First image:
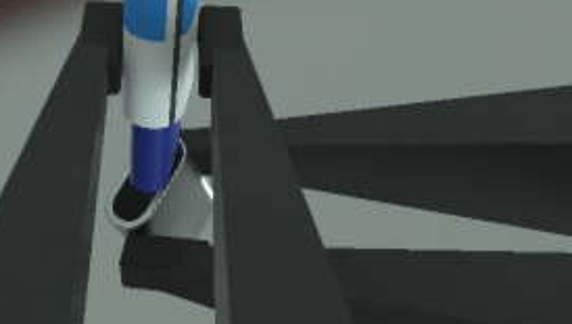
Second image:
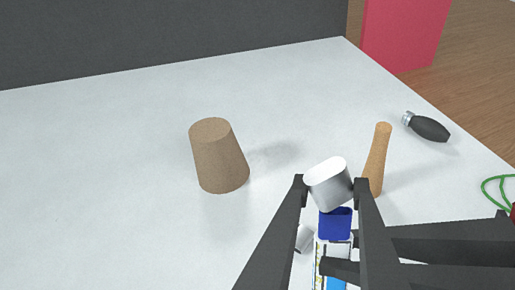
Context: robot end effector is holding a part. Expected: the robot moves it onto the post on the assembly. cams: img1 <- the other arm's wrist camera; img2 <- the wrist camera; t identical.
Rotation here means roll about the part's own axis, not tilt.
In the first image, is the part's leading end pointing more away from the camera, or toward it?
toward
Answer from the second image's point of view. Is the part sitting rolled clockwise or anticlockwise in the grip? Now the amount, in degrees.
27 deg anticlockwise
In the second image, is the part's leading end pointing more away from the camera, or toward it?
away
